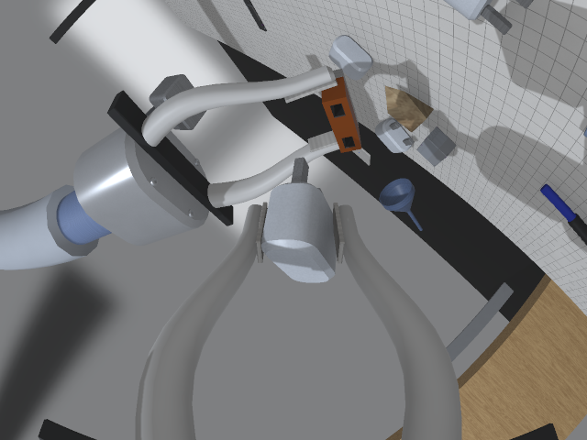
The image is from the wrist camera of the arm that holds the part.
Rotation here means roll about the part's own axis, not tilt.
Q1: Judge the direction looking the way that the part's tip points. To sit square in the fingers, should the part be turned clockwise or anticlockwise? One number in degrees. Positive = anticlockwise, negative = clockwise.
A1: -20

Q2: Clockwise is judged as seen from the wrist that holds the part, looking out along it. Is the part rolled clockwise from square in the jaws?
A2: No

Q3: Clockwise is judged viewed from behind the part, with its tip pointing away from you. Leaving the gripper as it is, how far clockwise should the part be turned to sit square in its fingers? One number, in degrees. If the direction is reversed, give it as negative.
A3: 20

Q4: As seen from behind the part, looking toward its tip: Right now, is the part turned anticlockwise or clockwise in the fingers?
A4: Anticlockwise
